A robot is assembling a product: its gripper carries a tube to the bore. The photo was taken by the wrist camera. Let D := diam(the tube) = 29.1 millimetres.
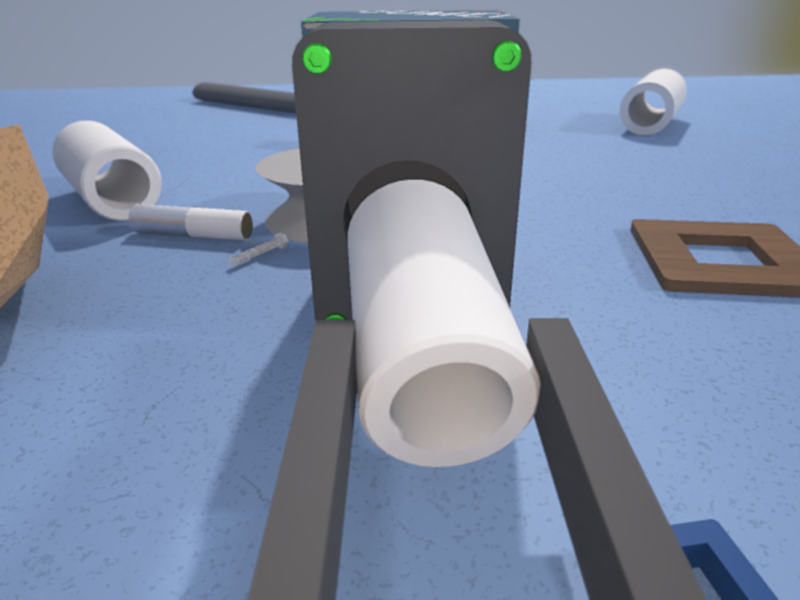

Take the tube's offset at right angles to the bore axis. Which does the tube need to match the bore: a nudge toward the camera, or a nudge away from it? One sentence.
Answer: It needs a nudge toward the camera.
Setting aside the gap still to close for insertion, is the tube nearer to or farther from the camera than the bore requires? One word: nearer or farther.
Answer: farther
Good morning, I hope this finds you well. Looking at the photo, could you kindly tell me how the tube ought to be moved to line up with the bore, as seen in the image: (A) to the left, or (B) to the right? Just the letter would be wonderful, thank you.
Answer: A
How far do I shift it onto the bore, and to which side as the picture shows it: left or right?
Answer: 0.6 mm to the left
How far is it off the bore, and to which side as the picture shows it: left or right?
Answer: 0.6 mm to the right
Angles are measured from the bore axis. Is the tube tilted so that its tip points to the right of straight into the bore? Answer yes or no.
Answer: no
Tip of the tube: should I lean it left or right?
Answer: Right.
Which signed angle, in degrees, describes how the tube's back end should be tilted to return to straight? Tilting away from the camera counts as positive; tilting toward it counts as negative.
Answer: -7°
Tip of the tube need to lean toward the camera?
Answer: No
